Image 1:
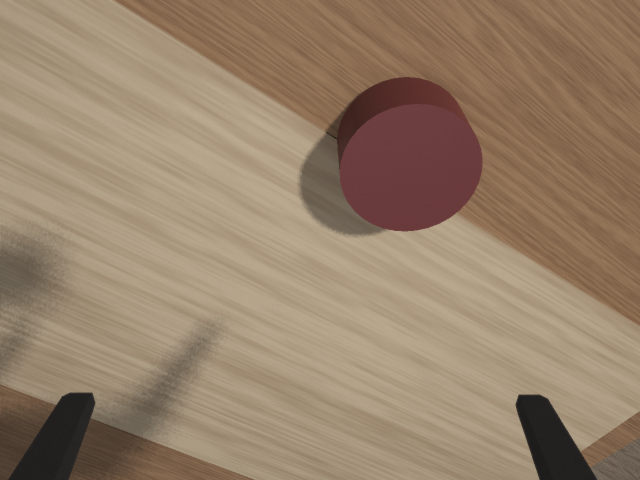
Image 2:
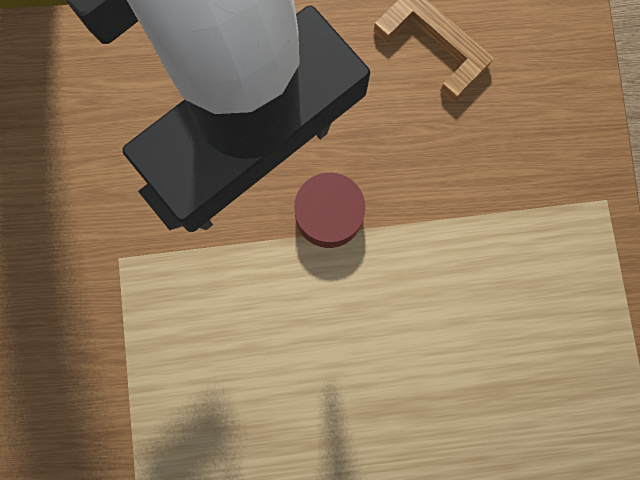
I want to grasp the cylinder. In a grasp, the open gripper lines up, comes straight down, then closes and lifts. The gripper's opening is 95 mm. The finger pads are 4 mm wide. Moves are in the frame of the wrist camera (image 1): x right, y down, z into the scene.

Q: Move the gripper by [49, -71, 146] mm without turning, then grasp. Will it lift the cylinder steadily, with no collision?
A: Yes

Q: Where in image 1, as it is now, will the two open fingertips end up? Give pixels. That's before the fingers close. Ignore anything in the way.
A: [315, 163] and [516, 166]
